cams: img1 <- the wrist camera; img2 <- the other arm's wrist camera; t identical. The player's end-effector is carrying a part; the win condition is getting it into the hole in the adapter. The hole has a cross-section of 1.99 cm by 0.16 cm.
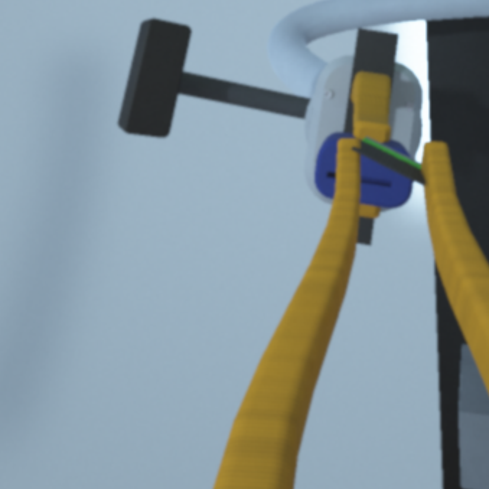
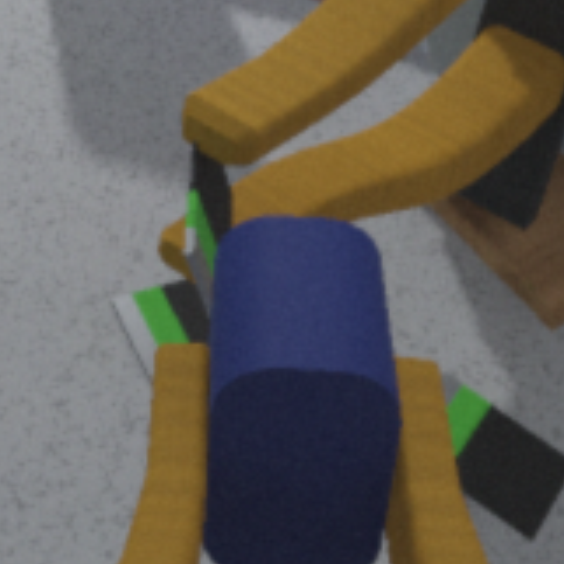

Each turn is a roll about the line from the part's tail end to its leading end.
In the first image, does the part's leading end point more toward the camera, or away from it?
away
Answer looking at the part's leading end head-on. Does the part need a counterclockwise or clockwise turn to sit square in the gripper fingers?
clockwise
